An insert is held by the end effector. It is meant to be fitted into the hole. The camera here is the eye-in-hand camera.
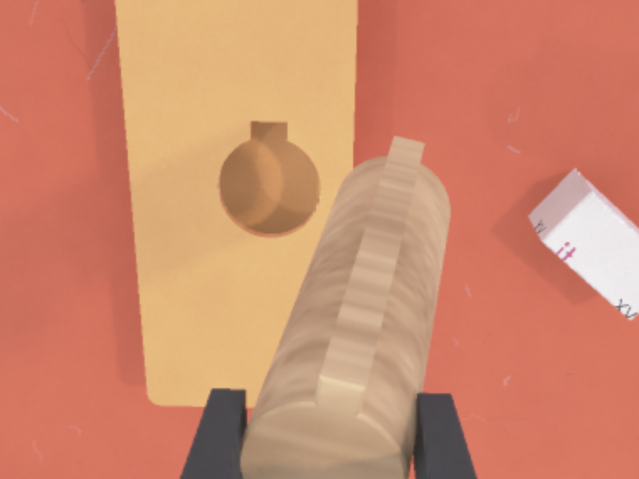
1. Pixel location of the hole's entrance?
(269, 188)
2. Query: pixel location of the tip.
(392, 210)
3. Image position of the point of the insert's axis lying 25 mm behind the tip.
(378, 264)
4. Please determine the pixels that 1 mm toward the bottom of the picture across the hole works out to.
3.6
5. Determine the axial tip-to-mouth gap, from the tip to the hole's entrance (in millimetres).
61.6 mm
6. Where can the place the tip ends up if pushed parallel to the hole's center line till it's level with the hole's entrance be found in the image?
(382, 141)
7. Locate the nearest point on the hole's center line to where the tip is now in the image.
(251, 267)
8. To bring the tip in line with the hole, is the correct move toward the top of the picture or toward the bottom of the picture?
down
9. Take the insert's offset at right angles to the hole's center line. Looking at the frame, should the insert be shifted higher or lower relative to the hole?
Lower
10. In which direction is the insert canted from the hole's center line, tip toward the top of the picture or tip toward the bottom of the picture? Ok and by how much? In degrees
up, 7°
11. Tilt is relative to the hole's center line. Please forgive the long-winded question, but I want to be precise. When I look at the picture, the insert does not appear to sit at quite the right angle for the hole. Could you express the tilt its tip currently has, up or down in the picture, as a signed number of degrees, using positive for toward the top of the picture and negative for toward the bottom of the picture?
+7°
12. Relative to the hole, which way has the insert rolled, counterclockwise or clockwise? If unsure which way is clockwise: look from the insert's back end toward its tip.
clockwise
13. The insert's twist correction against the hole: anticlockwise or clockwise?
The twist correction is anticlockwise.
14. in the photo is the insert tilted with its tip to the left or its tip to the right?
right
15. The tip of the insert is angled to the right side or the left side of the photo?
It is angled to the right side.
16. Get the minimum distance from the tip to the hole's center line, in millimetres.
33.7 mm
